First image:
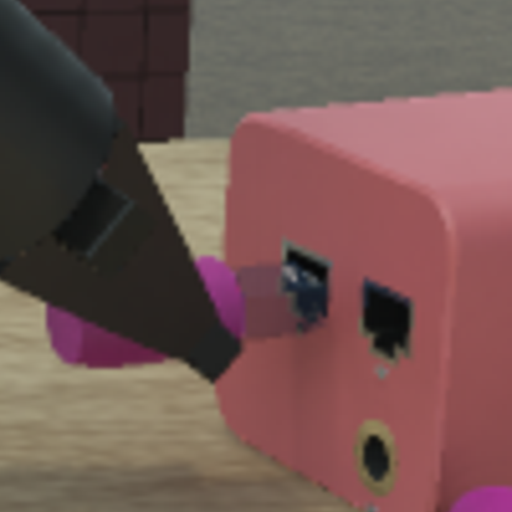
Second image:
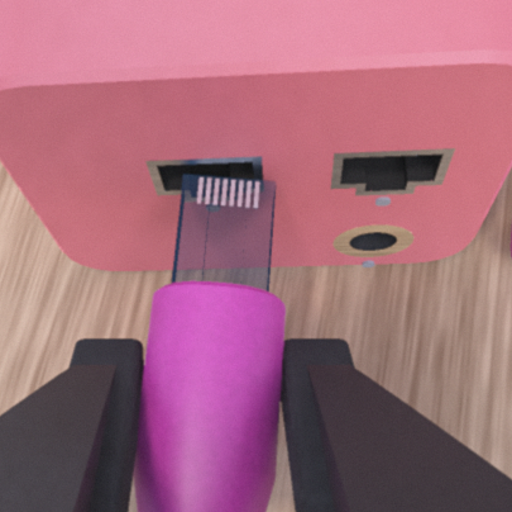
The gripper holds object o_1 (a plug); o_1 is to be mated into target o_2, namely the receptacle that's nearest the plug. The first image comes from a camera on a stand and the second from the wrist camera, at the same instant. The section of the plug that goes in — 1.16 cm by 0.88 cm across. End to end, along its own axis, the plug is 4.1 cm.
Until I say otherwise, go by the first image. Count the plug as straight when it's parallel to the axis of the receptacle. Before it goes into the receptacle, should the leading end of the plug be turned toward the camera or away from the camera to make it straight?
away
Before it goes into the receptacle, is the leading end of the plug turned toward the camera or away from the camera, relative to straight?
toward
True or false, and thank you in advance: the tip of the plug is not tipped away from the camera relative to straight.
True
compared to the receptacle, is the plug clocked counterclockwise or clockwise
clockwise
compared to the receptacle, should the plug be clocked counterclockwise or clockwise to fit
counterclockwise
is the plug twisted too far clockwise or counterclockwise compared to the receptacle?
clockwise
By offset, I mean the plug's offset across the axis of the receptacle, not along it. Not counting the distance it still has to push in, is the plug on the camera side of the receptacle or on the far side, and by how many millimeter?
On the camera side, 1.9 mm.
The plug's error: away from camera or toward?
Toward the camera.
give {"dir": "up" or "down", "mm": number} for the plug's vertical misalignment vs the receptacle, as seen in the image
{"dir": "down", "mm": 2.6}
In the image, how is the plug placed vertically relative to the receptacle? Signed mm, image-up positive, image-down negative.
-2.6 mm
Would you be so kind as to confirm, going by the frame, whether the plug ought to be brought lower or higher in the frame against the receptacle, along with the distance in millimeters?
Higher, 2.6 mm
